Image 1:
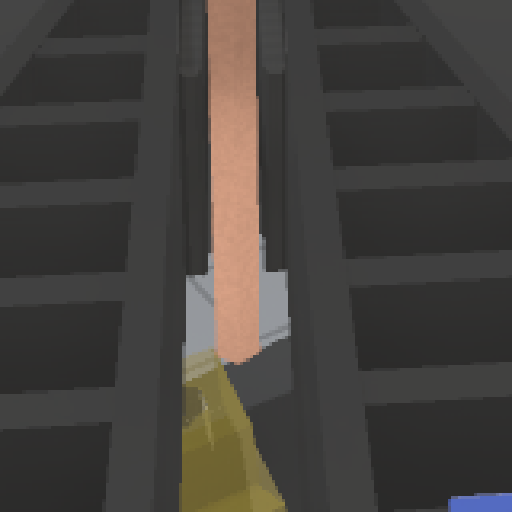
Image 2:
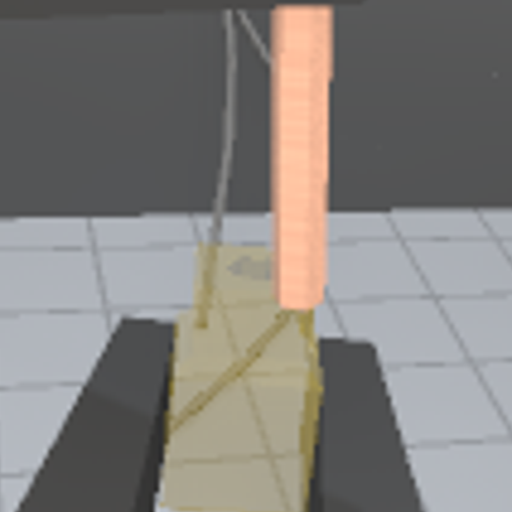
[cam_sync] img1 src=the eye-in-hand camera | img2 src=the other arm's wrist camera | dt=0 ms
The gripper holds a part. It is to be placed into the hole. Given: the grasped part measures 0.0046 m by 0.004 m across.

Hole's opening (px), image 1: (178, 405)
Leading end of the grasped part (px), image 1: (237, 347)
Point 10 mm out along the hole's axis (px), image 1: (162, 314)
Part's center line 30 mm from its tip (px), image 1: (232, 77)
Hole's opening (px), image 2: (254, 268)
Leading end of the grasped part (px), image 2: (298, 300)
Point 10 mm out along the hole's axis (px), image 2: (265, 166)
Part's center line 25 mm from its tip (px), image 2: (302, 23)
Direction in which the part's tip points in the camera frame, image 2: [-0.02, 0.89, 0.46]
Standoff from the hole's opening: 0.4 mm
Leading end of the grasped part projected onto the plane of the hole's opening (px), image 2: (297, 304)
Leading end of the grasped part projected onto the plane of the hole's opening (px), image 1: (238, 350)
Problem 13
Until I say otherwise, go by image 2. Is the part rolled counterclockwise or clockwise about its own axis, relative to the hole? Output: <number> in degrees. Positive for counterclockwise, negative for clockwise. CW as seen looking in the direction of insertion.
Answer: -16
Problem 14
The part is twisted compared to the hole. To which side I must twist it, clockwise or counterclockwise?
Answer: Counterclockwise
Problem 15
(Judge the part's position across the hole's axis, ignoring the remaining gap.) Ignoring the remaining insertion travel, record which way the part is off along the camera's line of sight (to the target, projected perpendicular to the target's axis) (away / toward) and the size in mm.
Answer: Toward, 6.6 mm
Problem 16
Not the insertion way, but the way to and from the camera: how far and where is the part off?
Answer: 6.6 mm too close to the camera
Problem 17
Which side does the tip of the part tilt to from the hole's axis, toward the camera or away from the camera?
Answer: Away
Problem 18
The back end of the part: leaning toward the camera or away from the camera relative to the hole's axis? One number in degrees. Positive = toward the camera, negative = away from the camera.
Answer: 5
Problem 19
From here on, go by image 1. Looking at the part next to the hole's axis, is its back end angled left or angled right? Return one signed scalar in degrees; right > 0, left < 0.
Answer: 6
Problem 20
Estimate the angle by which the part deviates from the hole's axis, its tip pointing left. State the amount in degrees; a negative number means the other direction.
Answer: 6
